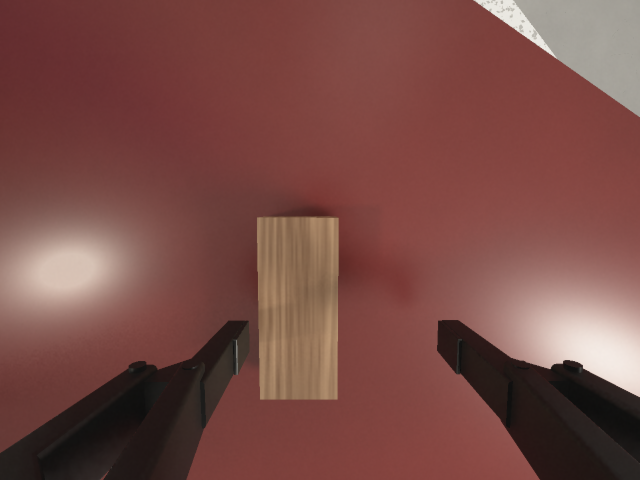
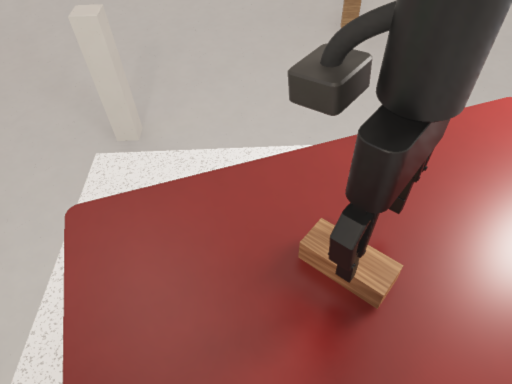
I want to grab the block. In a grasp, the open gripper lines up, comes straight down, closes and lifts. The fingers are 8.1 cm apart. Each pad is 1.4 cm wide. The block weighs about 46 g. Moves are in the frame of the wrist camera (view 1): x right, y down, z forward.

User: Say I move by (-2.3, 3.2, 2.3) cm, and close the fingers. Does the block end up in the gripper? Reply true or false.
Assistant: true
